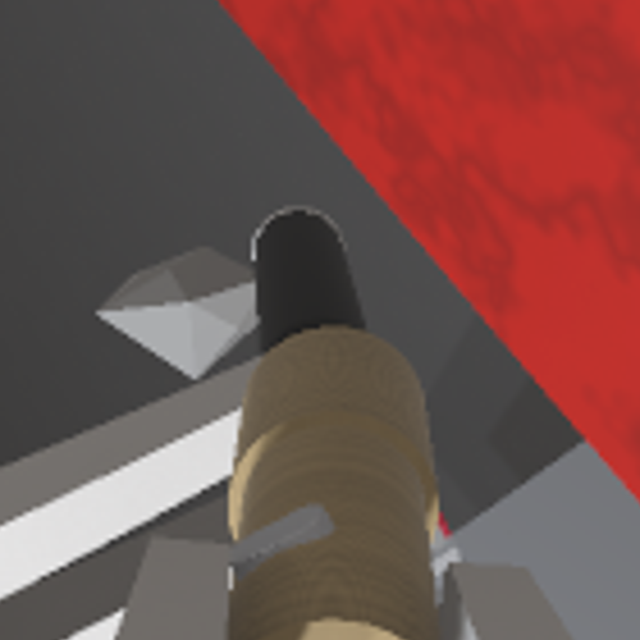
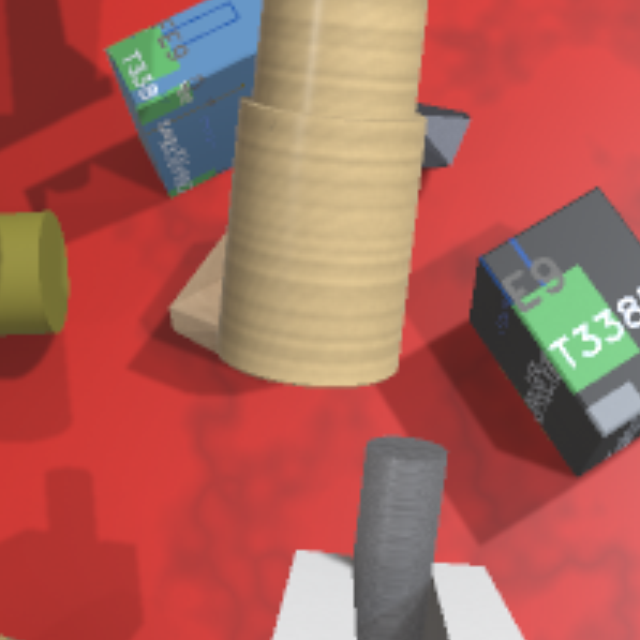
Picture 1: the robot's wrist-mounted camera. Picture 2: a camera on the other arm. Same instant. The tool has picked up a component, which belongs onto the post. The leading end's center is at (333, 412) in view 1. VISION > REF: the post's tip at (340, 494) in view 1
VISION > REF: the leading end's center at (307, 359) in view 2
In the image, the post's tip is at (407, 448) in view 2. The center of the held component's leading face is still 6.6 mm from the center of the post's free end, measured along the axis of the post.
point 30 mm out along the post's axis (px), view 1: (361, 615)
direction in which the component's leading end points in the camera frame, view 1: [0.03, -0.05, 1.00]
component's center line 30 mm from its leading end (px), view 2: (340, 49)
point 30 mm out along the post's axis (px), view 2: (444, 133)
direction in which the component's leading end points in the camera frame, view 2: [-0.11, 0.99, 0.08]
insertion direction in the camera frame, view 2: [-0.11, 0.99, 0.01]
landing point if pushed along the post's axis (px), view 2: (300, 424)
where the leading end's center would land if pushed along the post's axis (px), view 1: (330, 391)

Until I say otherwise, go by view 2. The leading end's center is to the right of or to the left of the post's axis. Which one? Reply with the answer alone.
left

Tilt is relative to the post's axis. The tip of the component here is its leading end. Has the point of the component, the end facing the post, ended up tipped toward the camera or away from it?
Away from it

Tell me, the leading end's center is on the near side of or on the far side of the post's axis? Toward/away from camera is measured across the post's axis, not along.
far side

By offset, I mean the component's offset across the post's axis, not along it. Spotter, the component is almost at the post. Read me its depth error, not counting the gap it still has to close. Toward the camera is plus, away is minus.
-4.1 mm
